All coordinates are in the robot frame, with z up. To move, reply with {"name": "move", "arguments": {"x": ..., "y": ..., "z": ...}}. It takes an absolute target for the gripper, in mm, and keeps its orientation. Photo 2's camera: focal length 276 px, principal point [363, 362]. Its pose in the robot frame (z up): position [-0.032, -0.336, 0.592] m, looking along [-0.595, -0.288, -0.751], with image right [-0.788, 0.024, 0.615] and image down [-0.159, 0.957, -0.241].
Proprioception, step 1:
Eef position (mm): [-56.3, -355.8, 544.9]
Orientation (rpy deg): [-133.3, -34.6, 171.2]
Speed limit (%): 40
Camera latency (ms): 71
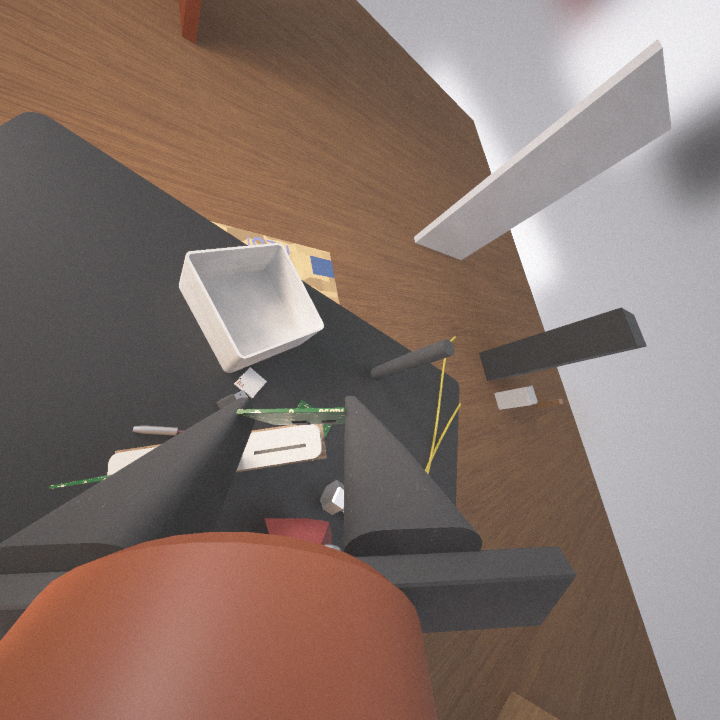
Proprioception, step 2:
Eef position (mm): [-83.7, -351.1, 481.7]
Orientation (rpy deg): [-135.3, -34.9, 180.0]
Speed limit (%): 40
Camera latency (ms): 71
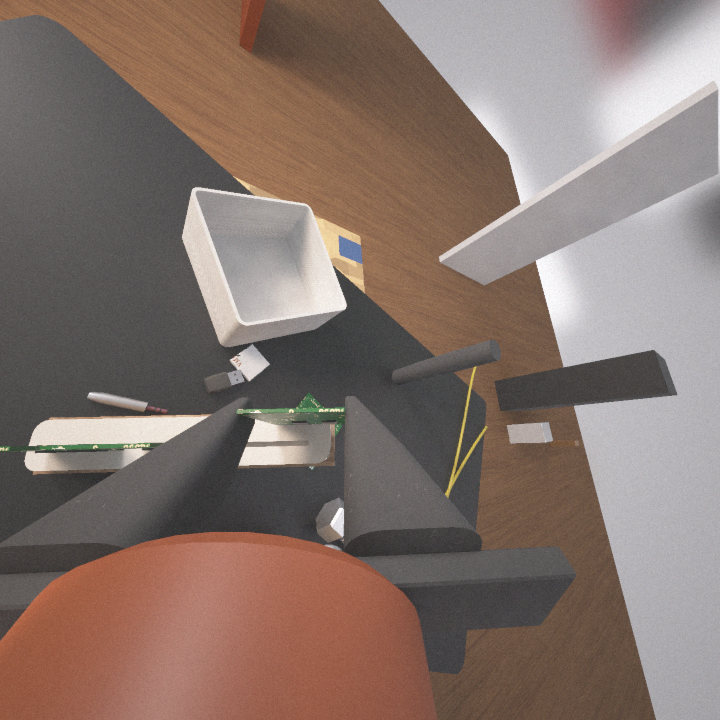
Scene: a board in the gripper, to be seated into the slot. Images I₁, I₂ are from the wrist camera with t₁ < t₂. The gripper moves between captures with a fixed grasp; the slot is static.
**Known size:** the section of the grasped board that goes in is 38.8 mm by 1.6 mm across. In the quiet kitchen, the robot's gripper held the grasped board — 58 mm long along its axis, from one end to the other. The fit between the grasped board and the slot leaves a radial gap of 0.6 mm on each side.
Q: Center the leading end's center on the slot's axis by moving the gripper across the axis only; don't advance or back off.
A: {"name": "move", "arguments": {"x": -66.4, "y": -340.4, "z": 469.2}}
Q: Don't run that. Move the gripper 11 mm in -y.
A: {"name": "move", "arguments": {"x": -83.7, "y": -362.1, "z": 481.7}}
